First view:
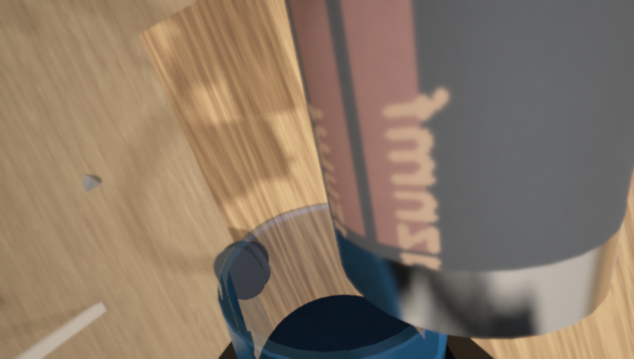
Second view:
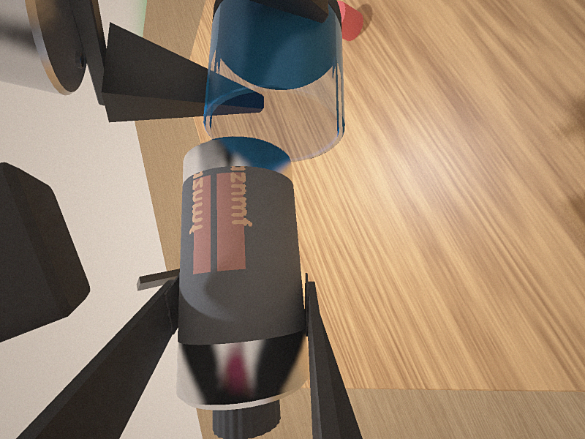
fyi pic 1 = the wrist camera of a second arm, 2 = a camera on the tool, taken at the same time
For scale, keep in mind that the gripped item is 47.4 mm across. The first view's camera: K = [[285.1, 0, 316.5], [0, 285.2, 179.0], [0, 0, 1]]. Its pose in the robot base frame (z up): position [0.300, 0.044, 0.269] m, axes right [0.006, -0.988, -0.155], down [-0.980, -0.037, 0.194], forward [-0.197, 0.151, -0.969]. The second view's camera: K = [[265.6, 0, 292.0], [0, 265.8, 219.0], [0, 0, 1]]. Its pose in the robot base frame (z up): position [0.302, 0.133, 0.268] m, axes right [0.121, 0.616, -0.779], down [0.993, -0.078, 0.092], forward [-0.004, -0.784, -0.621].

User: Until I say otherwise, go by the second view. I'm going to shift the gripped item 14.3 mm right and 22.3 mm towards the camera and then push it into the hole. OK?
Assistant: Not yet. Swing the gripped item's tail end 5 degrees left and 4 degrees away from the camera, pivoting on its leading end. Then make that move, and guide it straight in.
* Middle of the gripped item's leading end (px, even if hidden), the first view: (451, 247)
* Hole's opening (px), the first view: (330, 254)
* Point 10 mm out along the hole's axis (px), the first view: (326, 218)
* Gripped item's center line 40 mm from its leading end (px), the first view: (441, 44)
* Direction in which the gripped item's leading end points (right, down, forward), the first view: [0.20, 0.92, 0.35]
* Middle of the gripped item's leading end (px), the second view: (239, 163)
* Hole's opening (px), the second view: (275, 134)
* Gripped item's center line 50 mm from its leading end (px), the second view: (242, 274)
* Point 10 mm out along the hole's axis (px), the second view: (274, 158)
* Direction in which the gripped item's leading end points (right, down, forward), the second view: [-0.08, -0.96, 0.27]
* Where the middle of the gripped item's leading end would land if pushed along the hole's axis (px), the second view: (239, 156)
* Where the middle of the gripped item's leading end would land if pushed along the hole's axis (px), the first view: (450, 259)

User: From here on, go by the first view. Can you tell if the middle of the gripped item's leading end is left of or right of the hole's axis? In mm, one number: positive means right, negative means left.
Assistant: 26.5

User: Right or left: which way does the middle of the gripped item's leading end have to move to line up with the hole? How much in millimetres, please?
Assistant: Left, 26.5 mm
